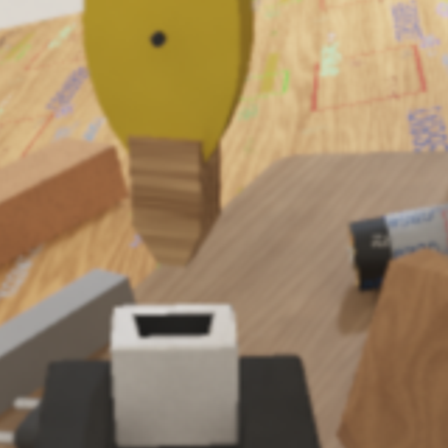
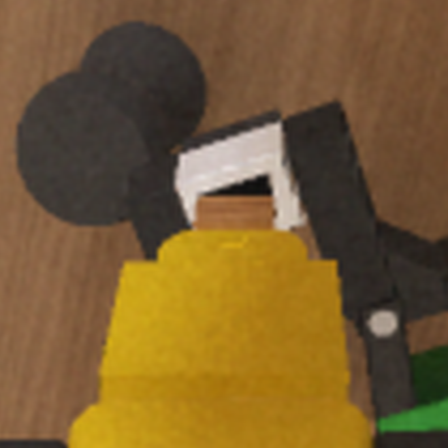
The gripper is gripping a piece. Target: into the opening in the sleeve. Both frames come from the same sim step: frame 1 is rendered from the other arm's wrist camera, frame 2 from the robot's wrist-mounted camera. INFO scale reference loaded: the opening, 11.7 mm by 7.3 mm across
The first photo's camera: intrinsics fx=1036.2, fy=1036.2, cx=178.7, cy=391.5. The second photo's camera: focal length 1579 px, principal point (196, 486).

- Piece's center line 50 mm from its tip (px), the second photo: (230, 340)
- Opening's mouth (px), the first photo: (173, 324)
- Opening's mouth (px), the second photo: (240, 205)
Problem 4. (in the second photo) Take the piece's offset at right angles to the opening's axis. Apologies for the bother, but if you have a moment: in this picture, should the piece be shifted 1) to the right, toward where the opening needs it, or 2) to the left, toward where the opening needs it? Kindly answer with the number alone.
1
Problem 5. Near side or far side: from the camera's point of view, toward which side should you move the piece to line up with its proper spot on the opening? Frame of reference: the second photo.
Far side
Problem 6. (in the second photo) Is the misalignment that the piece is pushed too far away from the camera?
No
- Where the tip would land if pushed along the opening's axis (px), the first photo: (175, 316)
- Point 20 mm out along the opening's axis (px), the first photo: (170, 184)
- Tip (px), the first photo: (174, 261)
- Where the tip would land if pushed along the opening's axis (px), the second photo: (237, 189)
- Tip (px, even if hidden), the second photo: (236, 206)
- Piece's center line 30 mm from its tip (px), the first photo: (168, 30)
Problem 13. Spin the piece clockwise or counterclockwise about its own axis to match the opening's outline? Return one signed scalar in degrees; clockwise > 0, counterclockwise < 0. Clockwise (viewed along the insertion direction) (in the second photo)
-18
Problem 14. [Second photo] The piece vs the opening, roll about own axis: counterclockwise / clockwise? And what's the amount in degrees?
Clockwise, 18°
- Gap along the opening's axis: 8.3 mm
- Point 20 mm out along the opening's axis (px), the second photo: (238, 250)
